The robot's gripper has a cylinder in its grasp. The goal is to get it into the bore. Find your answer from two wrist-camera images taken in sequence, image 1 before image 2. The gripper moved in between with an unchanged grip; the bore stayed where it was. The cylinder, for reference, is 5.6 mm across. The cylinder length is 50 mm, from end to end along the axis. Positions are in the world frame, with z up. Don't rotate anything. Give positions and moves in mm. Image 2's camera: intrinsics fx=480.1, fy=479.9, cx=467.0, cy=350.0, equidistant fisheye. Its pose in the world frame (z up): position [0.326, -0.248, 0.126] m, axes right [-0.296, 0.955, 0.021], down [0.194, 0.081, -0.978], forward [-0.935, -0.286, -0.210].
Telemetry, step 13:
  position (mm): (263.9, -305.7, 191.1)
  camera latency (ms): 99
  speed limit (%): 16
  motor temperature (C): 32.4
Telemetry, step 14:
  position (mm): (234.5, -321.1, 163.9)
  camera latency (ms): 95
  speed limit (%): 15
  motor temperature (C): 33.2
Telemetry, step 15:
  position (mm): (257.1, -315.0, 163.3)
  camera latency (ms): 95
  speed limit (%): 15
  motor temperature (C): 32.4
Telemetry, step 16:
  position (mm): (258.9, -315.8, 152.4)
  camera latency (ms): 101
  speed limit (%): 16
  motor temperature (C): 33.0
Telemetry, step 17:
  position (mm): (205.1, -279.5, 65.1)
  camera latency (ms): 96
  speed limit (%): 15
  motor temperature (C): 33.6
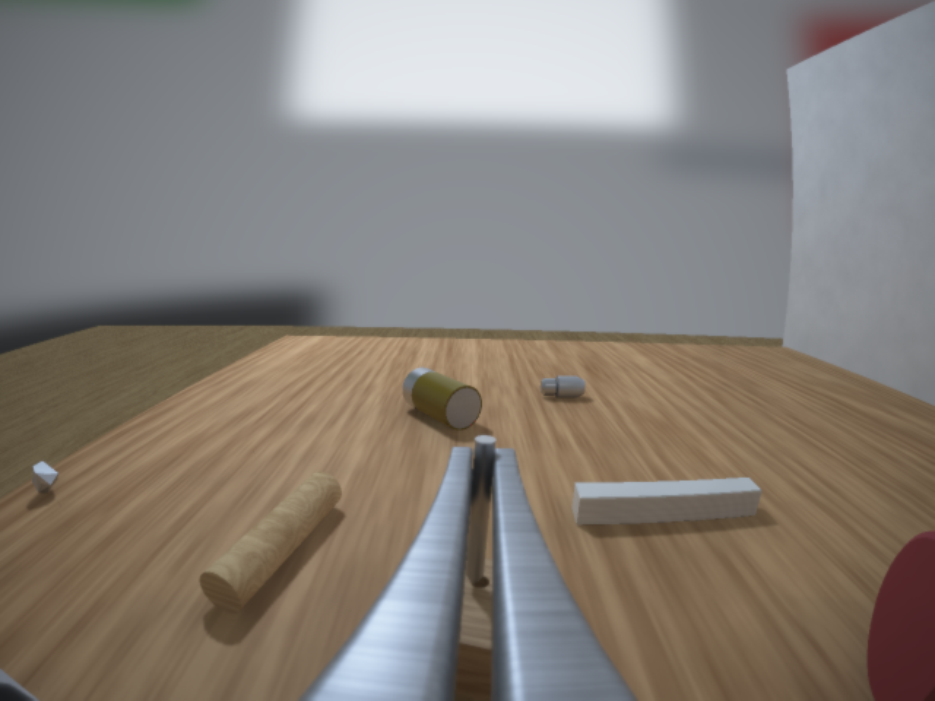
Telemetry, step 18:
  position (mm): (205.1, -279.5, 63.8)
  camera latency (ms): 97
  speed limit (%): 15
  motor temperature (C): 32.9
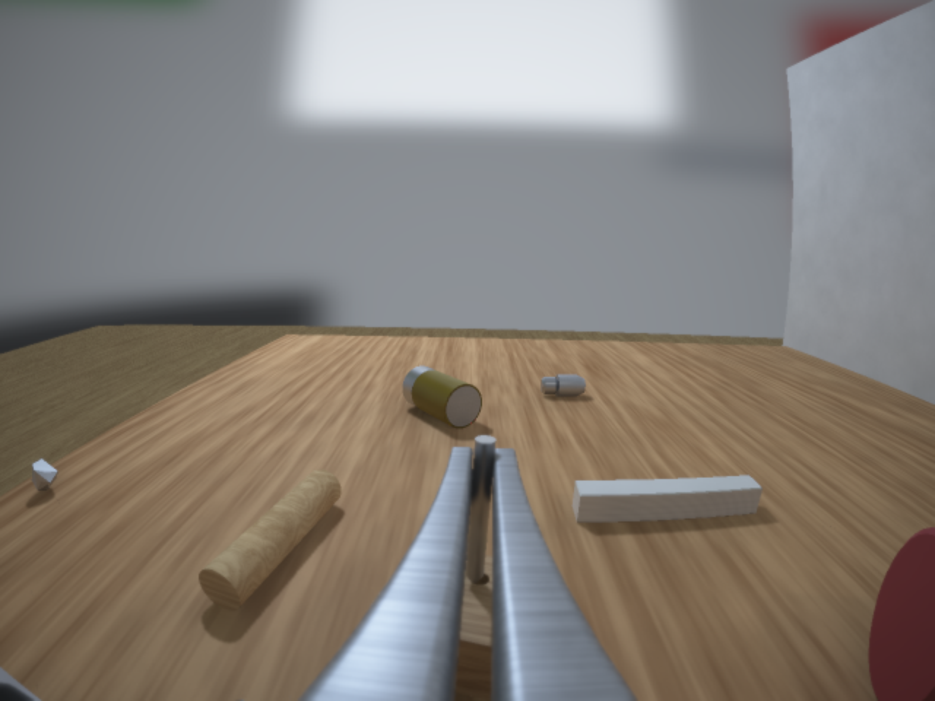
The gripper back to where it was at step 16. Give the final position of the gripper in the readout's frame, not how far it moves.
(258.9, -315.8, 152.4)
